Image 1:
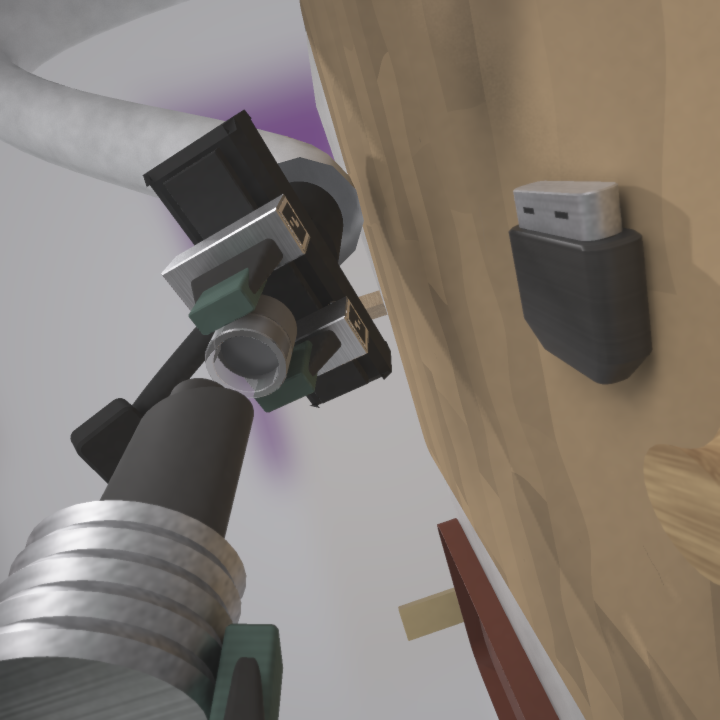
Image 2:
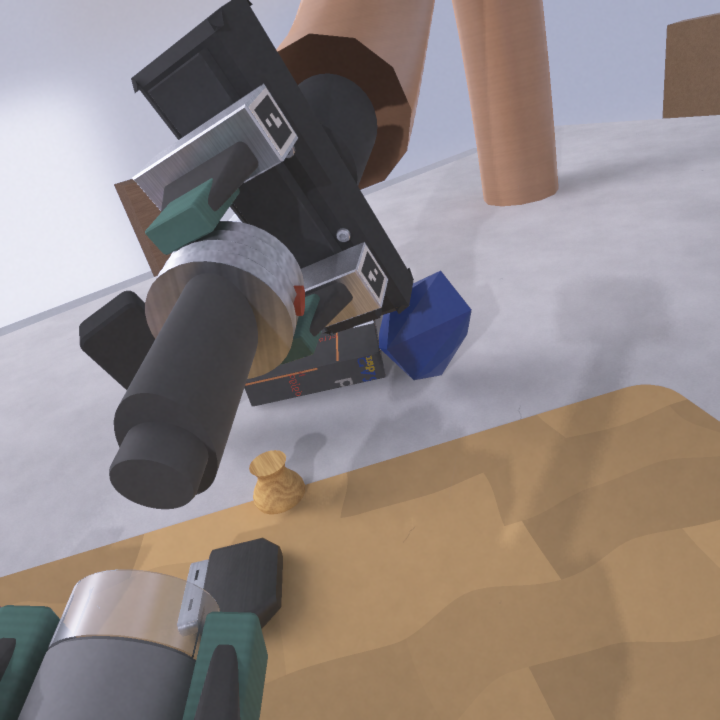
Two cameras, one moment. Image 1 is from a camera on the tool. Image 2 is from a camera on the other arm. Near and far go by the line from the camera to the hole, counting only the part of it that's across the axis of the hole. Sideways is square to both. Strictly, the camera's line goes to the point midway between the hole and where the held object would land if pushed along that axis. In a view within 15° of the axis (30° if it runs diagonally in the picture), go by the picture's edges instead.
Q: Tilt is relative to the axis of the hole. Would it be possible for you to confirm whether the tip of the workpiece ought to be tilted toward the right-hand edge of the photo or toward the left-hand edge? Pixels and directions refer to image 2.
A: It ought to be tilted toward the right-hand edge.

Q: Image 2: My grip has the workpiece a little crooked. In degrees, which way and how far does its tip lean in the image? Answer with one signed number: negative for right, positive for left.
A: 2.4°

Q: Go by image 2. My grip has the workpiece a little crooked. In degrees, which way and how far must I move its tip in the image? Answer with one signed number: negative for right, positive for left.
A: -2.4°

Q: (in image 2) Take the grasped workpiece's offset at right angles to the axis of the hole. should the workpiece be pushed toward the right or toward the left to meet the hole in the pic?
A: toward the right

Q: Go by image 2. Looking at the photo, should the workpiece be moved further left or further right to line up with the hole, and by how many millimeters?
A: Further right, 6.1 mm

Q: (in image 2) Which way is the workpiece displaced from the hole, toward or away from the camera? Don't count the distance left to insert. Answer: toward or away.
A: toward

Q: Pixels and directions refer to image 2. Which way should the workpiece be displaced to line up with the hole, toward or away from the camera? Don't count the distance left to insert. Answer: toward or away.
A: away
